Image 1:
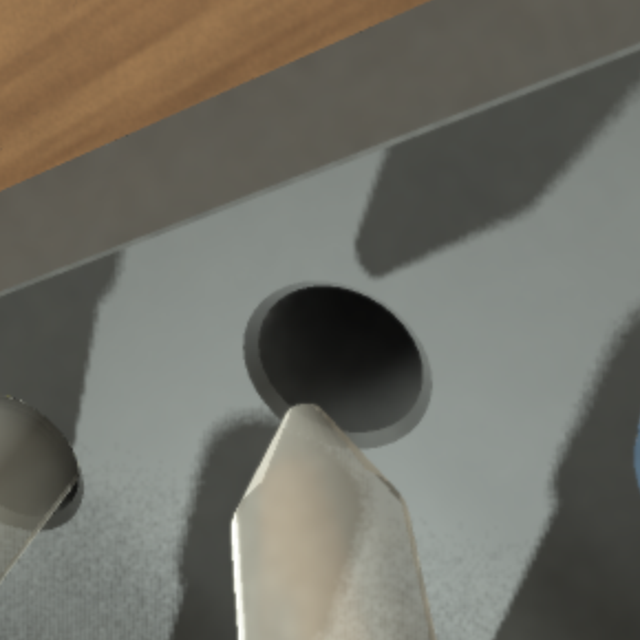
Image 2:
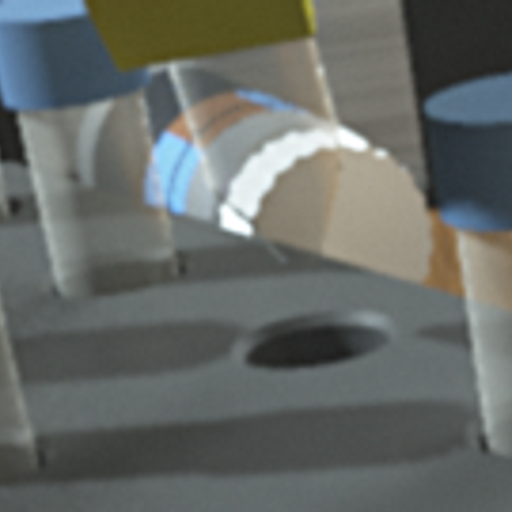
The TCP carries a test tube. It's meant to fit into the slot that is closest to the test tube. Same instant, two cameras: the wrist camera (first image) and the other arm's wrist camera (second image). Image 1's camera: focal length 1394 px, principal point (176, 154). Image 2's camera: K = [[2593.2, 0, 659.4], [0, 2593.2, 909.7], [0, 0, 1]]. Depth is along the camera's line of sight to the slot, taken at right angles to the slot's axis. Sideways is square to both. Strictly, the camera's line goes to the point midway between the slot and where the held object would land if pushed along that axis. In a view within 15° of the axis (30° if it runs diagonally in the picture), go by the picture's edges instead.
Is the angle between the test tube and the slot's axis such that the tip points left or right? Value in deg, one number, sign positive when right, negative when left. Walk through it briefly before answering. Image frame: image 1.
Tip at (305, 418)
20 mm back along its center line: (331, 606)
If it were straight, that would be at (218, 574)
The difference has a component of 115.3 px right
At about 13.97 px/mm, that's 115.3 / 13.97 = 8.3 mm
Its rear end leans asin(8.3 / 20) = 25° that way, so its tip points left
Final answer: -25
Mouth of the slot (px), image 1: (335, 367)
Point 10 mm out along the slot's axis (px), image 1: (299, 431)
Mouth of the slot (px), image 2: (315, 339)
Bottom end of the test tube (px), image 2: (303, 259)
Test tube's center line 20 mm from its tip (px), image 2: (256, 103)
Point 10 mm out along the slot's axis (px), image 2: (298, 246)
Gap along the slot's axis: 8.6 mm
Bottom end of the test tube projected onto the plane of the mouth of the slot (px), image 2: (318, 339)
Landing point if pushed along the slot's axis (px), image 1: (335, 364)
